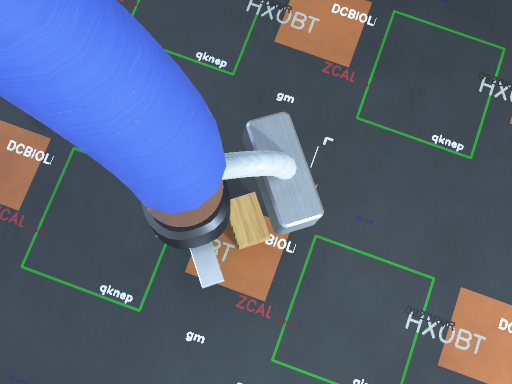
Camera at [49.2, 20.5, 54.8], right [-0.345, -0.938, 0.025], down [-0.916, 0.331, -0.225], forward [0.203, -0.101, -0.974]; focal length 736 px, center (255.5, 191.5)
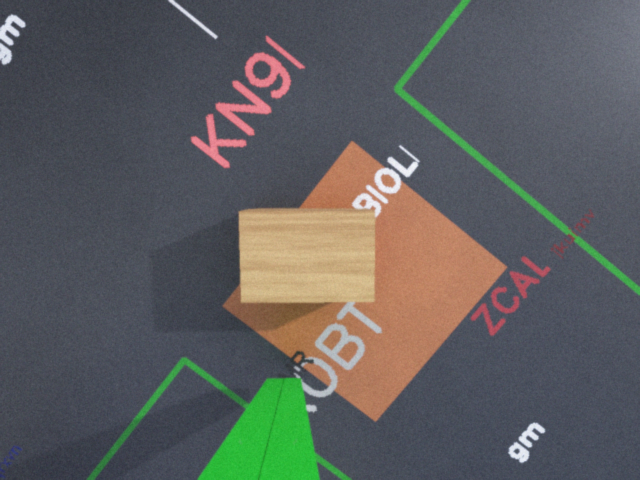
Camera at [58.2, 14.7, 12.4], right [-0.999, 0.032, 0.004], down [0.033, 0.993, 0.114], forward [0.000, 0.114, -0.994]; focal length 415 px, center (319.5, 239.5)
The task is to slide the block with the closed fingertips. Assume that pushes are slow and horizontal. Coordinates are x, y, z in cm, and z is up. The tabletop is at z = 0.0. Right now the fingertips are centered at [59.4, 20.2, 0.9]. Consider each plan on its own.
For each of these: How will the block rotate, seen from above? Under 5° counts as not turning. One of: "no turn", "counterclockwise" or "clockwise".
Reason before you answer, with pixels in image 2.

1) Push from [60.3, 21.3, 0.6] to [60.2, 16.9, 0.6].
Center of mass: [308, 252]
Path: [256, 417] to [252, 272]
Looking along the push, its line passes 1.6 cm left of the center of mass.
Pushing on the left turns it clockwise.
Answer: clockwise

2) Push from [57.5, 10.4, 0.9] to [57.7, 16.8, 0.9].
Center of mass: [308, 252]
Path: [342, 27] to [341, 268]
Looking along the push, its line passes 0.9 cm left of the center of mass.
Pushing on the left turns it clockwise.
Answer: clockwise

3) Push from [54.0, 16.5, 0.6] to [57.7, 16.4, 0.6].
Center of mass: [308, 252]
Path: [467, 249] to [338, 250]
The line of the push goes through the center of mass.
That leaves almost no lever to turn it.
Answer: no turn

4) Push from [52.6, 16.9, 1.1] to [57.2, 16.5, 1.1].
Center of mass: [308, 252]
Path: [524, 266] to [359, 256]
The line of the push goes through the center of mass.
That leaves almost no lever to turn it.
Answer: no turn

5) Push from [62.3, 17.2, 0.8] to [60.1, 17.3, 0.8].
Center of mass: [308, 252]
Path: [176, 288] to [257, 287]
Looking along the push, its line passes 1.0 cm right of the center of mass.
Pushing on the right turns it counterclockwise.
Answer: counterclockwise

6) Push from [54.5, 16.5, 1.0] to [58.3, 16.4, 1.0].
Center of mass: [308, 252]
Path: [456, 253] to [317, 253]
The line of the push goes through the center of mass.
That leaves almost no lever to turn it.
Answer: no turn
